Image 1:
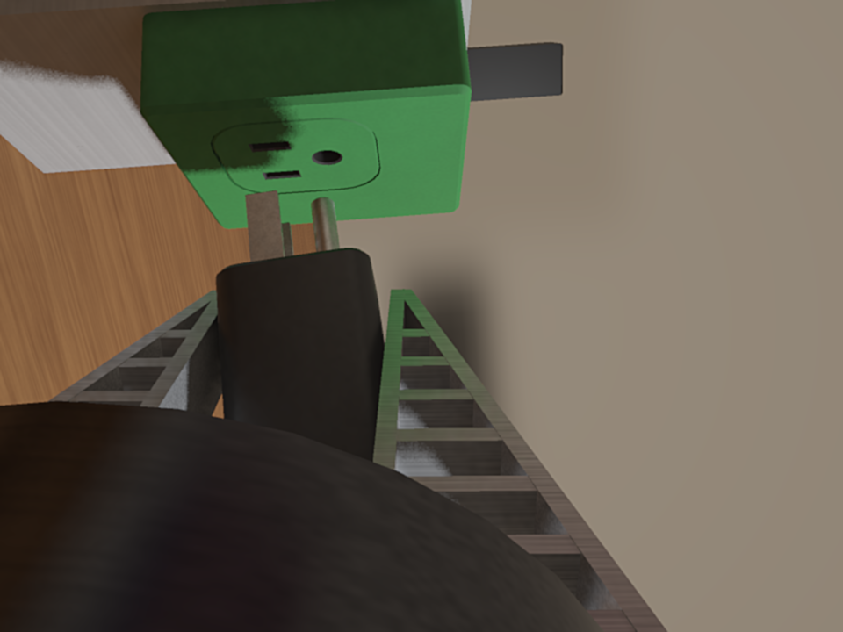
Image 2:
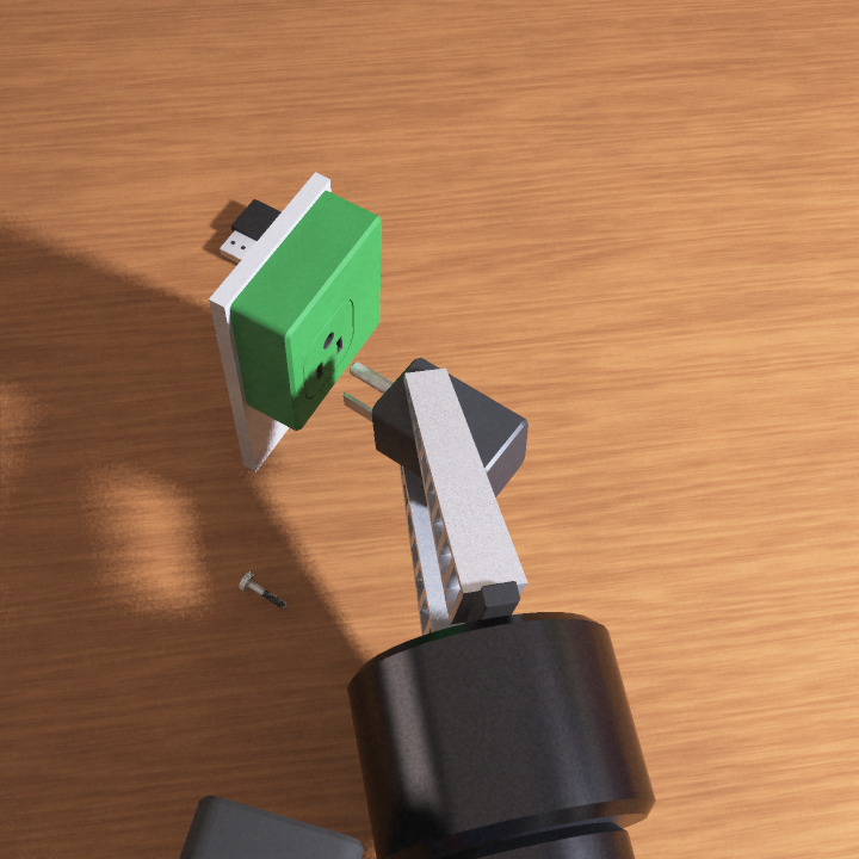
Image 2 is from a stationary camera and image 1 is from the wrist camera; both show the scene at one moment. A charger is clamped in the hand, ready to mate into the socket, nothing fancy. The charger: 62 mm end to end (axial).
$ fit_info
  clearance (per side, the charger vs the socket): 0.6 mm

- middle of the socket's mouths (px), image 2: [329, 350]
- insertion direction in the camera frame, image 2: [-0.87, -0.46, 0.21]
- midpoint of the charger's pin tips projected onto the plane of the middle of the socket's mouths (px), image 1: [291, 150]

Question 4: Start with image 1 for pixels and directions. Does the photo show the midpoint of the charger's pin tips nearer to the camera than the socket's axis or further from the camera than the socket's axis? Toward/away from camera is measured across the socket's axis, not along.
nearer

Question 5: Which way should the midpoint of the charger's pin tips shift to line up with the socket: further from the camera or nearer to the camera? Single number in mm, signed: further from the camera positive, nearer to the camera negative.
4.1

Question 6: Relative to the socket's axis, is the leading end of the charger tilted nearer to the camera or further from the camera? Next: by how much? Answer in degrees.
further, 7°

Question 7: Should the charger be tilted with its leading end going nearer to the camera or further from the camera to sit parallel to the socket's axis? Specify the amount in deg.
nearer, 7°
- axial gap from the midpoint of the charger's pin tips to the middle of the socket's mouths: 12.8 mm
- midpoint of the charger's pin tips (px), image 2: [354, 377]

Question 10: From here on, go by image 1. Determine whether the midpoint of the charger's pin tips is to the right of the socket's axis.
no
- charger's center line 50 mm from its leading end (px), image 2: [474, 450]

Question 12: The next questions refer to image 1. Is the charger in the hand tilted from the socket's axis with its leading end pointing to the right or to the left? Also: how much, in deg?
left, 4°

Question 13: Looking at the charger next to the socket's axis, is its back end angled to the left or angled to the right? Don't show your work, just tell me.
right
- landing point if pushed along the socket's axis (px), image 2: [322, 360]
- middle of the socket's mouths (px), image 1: [300, 159]

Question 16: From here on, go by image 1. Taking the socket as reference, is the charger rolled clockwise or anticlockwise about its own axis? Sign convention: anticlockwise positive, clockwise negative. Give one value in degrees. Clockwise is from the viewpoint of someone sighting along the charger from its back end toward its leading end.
0
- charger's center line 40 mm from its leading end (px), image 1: [313, 391]
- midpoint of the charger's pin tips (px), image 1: [293, 206]

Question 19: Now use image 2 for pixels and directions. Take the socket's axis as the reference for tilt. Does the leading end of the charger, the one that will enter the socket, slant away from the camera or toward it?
away

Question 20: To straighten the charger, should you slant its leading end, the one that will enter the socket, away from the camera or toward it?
toward
